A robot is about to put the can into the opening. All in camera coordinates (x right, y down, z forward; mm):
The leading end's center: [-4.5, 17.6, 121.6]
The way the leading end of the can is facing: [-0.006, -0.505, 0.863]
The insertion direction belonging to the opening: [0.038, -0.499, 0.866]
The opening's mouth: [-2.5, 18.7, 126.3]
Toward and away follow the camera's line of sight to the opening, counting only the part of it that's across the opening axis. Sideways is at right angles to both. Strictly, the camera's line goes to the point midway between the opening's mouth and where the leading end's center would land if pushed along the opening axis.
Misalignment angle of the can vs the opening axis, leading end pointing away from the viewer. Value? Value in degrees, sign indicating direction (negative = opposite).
0
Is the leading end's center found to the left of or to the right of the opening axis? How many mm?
Left, 2 mm
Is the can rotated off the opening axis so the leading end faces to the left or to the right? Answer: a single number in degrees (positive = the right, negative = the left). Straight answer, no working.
-3
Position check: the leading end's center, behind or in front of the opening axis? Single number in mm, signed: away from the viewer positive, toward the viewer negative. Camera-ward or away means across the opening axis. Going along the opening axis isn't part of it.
-3
